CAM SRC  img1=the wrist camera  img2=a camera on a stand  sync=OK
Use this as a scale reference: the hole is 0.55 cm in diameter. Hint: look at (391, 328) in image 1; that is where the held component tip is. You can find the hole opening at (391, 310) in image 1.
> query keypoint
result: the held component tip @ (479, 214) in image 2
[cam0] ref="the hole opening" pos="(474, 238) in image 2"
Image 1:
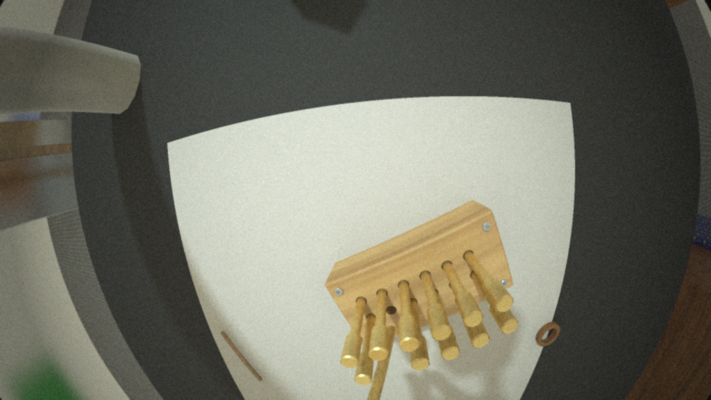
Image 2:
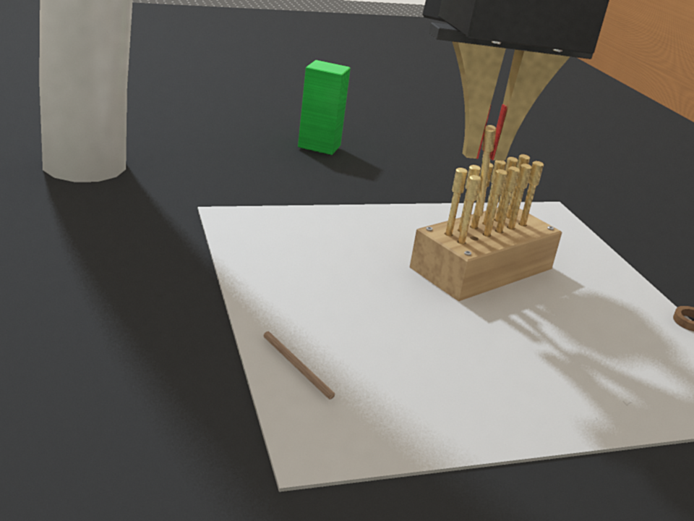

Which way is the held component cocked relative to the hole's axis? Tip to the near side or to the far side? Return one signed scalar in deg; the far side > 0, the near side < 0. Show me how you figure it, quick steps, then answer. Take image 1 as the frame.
If it were straight, the held component would be seen about 39° from end-on
It's seen about 48° from end-on
Its rear end leans 48 - 39 = 9° to the far side, so its tip points to the near side
=> -9

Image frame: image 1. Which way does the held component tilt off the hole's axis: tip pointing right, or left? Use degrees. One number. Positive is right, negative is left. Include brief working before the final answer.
Tip at (391, 328)
30 mm back along its center line: (377, 385)
If it were straight, that would be at (391, 380)
The difference has a component of 13.9 px left
At about 2.86 px/mm, that's 13.9 / 2.86 = 4.9 mm
Its rear end leans asin(4.9 / 30) = 9° that way, so its tip points right
=> 9

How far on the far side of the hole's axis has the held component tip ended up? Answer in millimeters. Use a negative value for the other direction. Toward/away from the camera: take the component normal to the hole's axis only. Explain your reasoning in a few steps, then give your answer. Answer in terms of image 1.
Image 1: tip at (391, 328), hole at (391, 310)
Image 2: tip at (479, 214), hole at (474, 238)
Let g be the gap along the axis, d the offset away from image 1's camera, and s the offset to the right in image 1
s ≈ 0.0 mm
In image 1 it looks 8.5 mm out along the axis: 0.57 g + 0.82 d = 8.5
In image 2 it looks 14.7 mm out along the axis: 0.9 g - 0.38 d + 0.21 s = 14.7
Solving: g = 16.0 mm, d = -0.8 mm
=> -0.8
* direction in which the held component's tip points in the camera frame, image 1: [0.27, -0.32, 0.91]
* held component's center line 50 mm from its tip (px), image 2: (488, 142)
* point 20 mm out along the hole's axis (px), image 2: (481, 208)
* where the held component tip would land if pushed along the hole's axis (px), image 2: (474, 237)
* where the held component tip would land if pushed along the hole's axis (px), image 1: (391, 309)
